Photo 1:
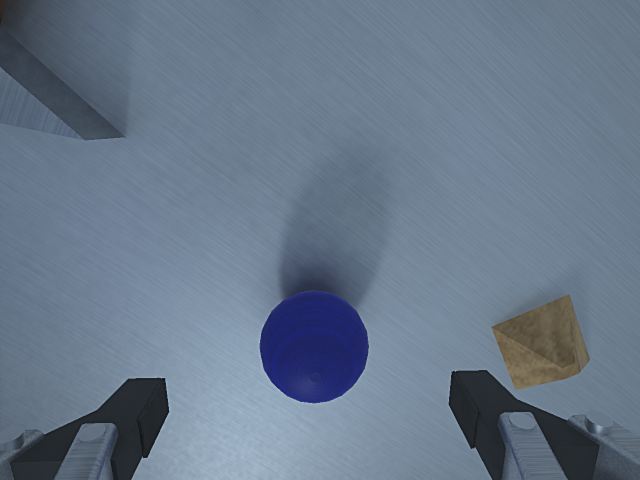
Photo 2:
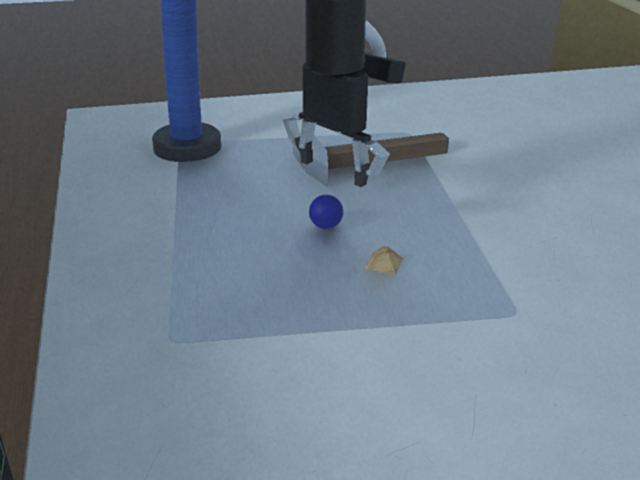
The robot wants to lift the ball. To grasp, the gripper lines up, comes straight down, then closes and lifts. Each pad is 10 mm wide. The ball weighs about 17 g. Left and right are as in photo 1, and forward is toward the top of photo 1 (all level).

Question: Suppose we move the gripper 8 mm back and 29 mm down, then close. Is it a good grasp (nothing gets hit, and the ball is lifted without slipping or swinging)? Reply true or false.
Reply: false

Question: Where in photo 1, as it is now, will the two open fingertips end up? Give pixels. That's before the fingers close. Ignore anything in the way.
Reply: [201, 359] and [418, 354]

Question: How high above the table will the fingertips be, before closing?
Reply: 32 mm

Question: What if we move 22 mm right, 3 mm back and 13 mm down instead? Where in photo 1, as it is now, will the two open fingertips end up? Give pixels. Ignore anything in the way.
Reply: [263, 371] and [509, 365]

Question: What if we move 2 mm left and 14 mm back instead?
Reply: [166, 443] and [438, 436]

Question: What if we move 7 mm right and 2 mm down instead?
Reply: [199, 388] and [474, 381]

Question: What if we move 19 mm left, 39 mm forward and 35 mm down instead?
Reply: [127, 208] and [359, 205]

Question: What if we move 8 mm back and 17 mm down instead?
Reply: [188, 381] and [427, 375]

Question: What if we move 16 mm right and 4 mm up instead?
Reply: [229, 404] and [520, 397]
